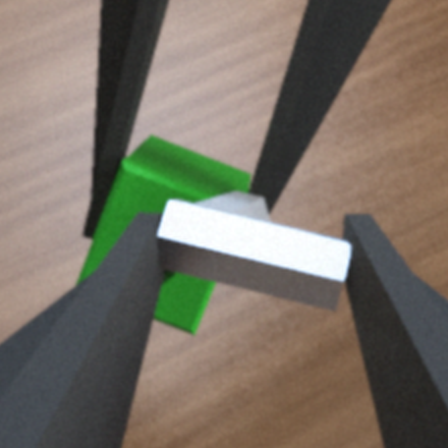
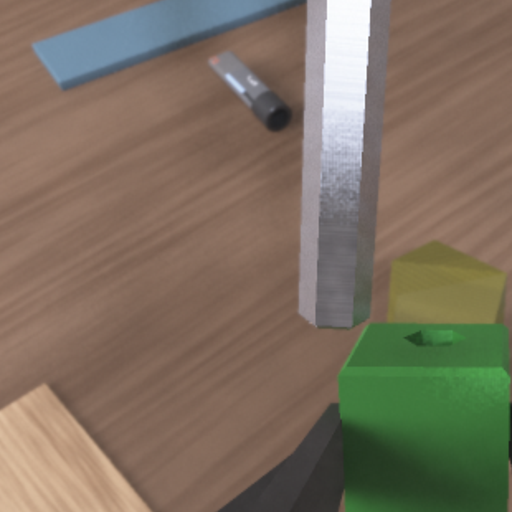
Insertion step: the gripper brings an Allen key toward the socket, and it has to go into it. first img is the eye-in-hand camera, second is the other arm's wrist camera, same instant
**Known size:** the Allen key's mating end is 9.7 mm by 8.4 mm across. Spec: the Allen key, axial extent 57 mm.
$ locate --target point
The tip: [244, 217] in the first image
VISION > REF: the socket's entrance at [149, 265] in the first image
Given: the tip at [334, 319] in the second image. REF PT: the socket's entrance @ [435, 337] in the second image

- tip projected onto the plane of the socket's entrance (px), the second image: [336, 369]
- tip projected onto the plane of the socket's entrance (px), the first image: [245, 210]
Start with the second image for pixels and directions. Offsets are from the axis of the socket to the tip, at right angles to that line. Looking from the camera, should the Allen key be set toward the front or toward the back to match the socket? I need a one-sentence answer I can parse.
It should be set toward the back.
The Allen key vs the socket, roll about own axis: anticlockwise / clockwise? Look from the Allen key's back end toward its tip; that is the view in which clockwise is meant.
anticlockwise
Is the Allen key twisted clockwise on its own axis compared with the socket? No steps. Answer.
no
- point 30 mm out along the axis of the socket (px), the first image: [127, 309]
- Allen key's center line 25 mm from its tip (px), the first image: [227, 227]
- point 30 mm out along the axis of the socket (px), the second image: [432, 138]
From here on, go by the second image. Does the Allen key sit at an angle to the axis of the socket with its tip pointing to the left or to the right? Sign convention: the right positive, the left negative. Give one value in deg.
-5.8
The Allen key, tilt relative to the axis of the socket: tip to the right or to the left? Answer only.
left
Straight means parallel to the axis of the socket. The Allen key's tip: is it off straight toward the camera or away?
Away, by 6.3°.
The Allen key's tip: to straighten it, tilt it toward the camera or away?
Toward, by 6.3°.
